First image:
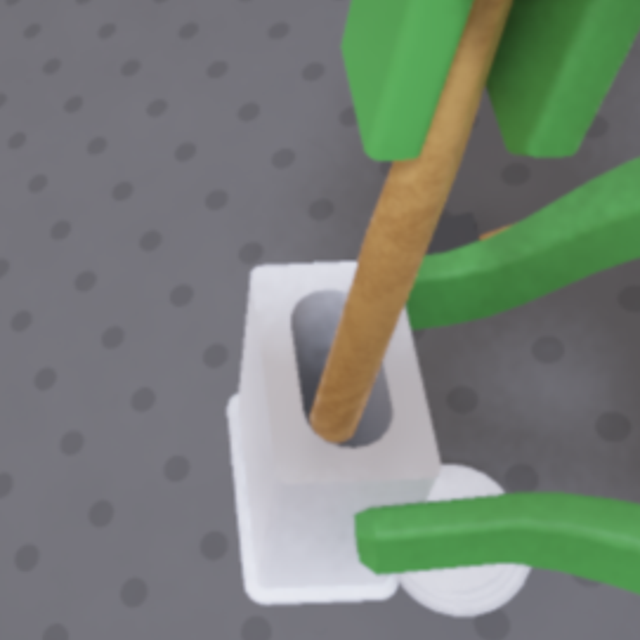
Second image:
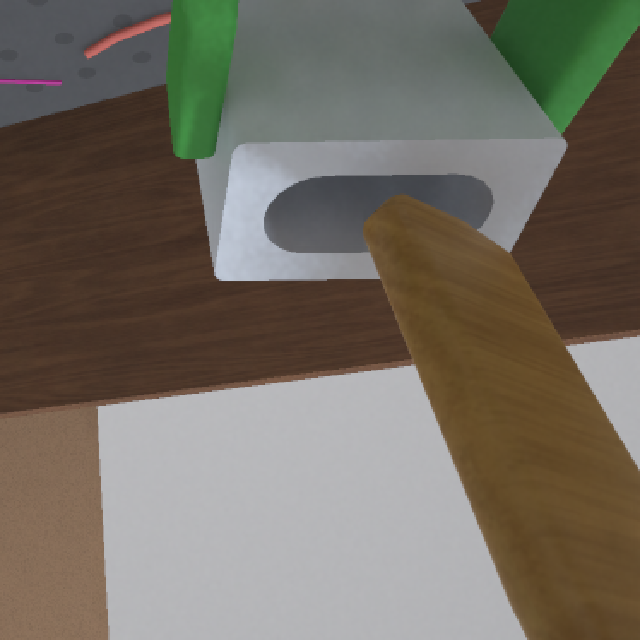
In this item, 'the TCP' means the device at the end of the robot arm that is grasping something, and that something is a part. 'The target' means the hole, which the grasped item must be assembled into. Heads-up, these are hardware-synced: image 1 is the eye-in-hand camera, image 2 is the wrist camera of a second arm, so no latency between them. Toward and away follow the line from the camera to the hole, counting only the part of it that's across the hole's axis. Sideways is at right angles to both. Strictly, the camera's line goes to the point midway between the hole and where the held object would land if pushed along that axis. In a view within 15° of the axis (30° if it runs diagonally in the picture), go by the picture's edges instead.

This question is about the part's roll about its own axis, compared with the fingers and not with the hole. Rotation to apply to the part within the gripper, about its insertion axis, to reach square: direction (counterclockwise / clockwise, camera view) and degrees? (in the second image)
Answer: counterclockwise, 28°
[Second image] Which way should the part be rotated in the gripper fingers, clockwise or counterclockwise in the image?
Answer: Counterclockwise
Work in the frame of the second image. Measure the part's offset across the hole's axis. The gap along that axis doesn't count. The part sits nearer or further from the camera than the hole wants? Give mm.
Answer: Further, 2.6 mm.
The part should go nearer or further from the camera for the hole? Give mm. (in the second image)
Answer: Nearer, 2.6 mm.
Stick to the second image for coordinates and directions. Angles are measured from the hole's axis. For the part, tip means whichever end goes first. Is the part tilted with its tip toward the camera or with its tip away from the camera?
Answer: It's tilted 2° with its tip away from the camera.
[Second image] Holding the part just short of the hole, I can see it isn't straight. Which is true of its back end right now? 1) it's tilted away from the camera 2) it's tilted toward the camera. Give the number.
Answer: 2
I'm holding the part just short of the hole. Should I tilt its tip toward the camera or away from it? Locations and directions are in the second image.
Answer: Toward the camera.
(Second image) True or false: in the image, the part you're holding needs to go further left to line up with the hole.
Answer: True
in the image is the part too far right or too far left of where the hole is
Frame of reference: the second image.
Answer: too far right
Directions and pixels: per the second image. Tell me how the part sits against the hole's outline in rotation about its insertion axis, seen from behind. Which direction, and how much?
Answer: Clockwise, 28 degrees
